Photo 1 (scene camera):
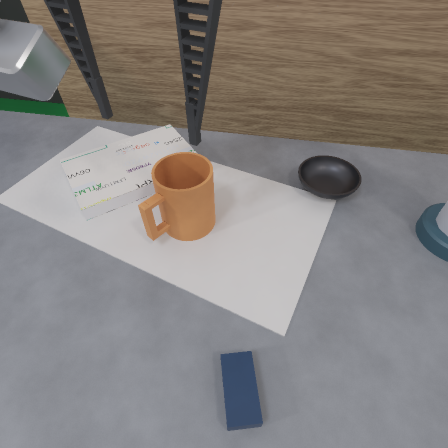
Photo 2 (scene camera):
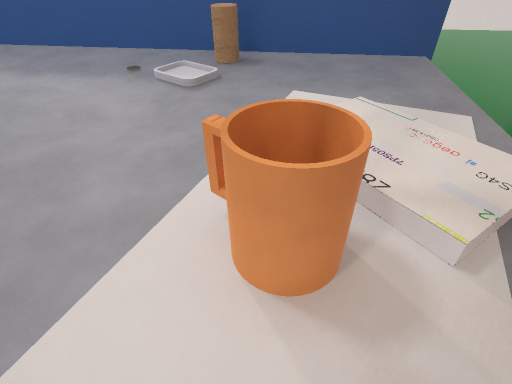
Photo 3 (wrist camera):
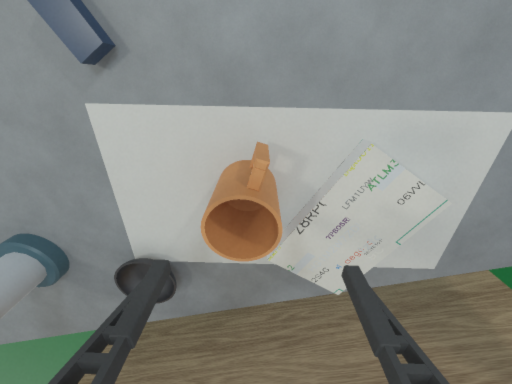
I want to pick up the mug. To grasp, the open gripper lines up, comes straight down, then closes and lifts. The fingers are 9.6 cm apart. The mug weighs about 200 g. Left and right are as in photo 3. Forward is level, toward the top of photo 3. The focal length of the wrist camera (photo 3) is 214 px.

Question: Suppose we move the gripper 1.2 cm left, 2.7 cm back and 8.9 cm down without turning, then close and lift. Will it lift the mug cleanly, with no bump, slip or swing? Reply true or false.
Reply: true

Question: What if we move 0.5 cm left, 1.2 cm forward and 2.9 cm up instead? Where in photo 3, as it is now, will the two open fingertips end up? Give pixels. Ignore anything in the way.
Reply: [126, 298] and [359, 305]
